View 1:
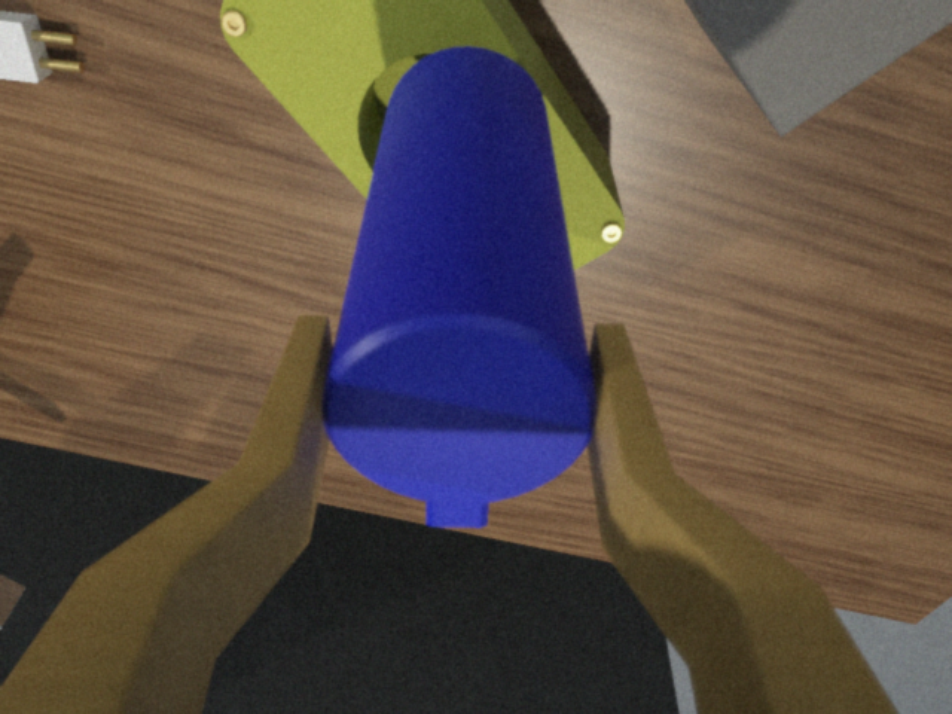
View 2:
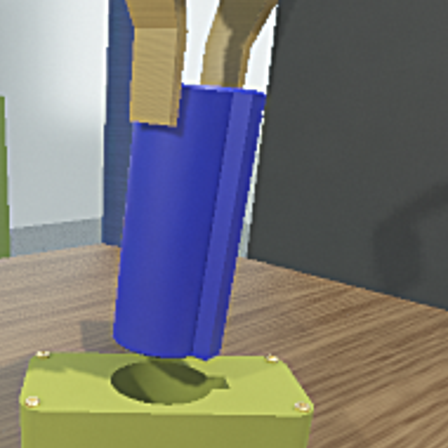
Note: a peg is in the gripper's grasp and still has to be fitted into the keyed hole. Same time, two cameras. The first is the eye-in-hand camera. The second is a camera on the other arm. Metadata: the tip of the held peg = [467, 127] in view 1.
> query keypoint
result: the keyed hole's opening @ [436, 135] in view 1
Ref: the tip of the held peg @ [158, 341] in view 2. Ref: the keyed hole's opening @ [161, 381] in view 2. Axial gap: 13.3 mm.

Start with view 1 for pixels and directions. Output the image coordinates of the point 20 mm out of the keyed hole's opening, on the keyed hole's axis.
[429, 167]

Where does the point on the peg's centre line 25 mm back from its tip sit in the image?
[465, 177]

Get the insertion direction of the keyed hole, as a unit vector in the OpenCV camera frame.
[0.04, -0.64, 0.77]

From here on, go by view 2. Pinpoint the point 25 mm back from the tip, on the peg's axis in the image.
[166, 284]

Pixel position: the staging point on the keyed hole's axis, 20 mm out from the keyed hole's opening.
[164, 336]

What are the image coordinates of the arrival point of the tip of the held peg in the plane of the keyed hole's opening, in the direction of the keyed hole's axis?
[157, 369]

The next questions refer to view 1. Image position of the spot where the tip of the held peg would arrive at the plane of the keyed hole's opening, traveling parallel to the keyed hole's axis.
[469, 108]

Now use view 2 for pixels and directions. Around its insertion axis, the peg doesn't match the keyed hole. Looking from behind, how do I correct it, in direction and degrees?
Counter-clockwise by 38°

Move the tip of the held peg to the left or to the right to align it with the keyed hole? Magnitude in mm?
Right, 2.0 mm

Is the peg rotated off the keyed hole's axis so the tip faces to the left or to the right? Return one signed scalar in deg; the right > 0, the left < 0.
-4

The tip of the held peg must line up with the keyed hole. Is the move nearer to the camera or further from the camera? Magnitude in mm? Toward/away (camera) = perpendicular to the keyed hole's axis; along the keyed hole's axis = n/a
Nearer, 11.6 mm
